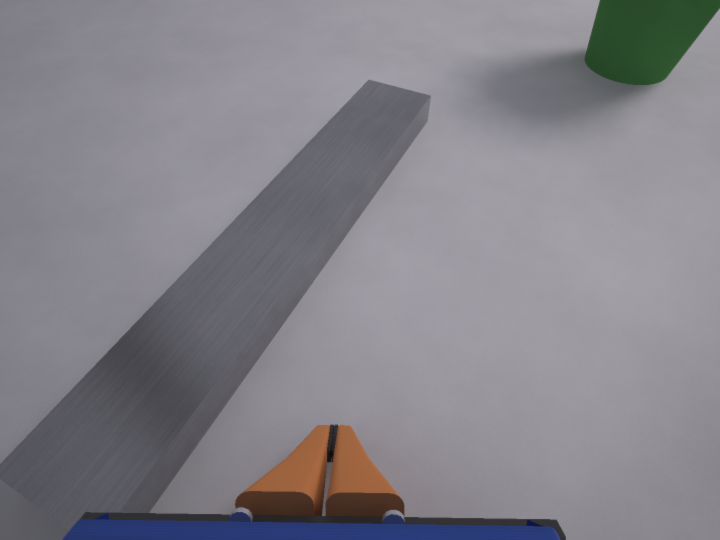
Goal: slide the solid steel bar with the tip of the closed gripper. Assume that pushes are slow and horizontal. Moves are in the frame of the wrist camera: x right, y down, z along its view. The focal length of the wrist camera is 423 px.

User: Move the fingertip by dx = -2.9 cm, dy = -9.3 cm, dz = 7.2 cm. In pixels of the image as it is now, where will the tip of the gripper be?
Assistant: [286, 198]

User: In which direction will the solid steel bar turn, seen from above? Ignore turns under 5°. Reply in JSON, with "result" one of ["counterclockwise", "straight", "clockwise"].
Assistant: {"result": "straight"}

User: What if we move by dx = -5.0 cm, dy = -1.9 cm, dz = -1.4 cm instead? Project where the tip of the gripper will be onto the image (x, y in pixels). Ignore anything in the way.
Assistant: [174, 386]

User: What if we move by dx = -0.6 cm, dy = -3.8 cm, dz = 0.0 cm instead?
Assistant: [316, 321]

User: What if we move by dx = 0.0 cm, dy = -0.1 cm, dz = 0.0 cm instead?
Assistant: [334, 427]
